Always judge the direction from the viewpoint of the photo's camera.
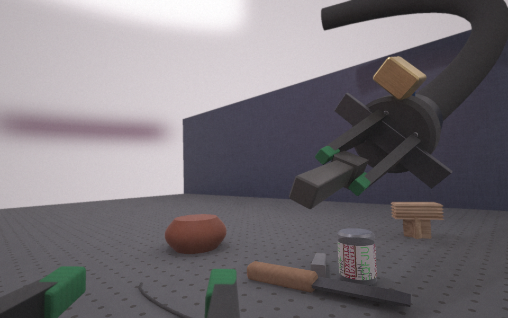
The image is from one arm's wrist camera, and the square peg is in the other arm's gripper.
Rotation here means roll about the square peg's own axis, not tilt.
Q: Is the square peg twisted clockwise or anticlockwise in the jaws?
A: anticlockwise
